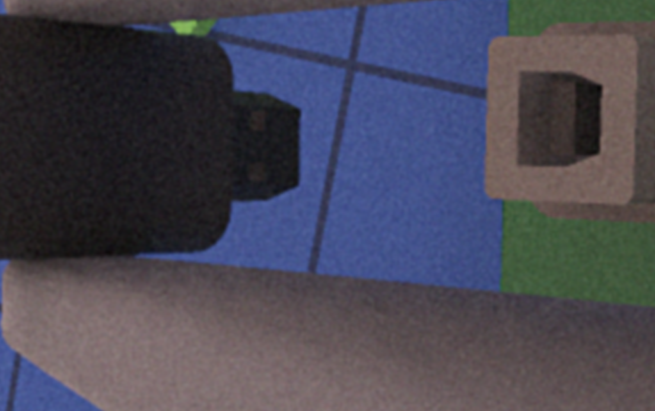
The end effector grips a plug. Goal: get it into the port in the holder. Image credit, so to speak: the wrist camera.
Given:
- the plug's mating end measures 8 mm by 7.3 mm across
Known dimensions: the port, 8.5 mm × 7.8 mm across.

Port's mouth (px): (558, 118)
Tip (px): (260, 147)
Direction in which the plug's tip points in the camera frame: [0.66, 0.01, 0.75]
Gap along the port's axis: 38.9 mm
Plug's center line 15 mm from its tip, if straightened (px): (137, 145)
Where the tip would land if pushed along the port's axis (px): (501, 151)
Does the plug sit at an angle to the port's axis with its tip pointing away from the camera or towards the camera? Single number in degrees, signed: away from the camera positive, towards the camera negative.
-1
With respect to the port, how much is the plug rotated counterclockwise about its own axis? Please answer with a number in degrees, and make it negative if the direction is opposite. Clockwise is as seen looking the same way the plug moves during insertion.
1
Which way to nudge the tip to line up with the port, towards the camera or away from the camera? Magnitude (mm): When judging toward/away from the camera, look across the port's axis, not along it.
5.3 mm towards
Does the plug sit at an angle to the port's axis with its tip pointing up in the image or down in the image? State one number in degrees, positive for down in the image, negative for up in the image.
1
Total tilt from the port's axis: 1°
